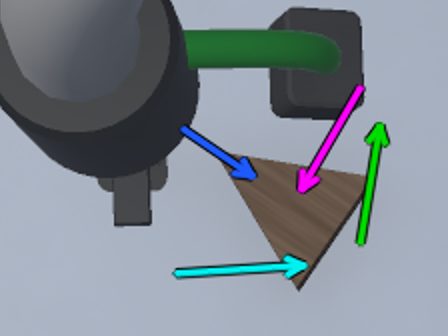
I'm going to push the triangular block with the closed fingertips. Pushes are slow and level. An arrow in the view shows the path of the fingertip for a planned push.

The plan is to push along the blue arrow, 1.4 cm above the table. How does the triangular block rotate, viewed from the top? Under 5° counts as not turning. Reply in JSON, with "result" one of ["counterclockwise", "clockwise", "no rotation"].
{"result": "no rotation"}
